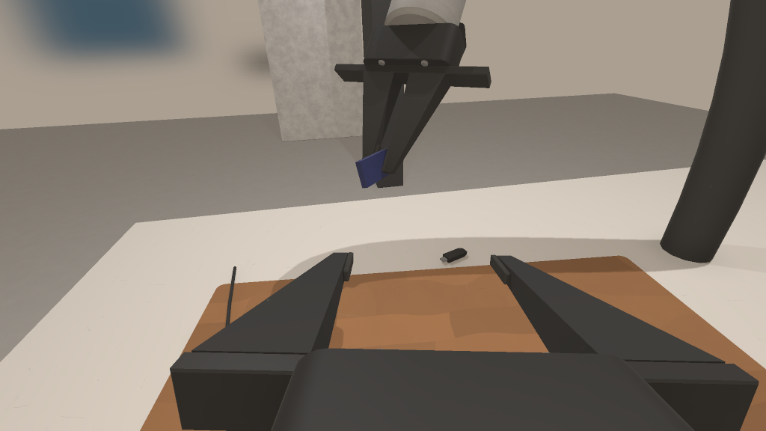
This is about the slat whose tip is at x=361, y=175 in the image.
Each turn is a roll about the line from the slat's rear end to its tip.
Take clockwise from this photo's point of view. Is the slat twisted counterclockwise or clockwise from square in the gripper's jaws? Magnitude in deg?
Counterclockwise, 16.2 deg
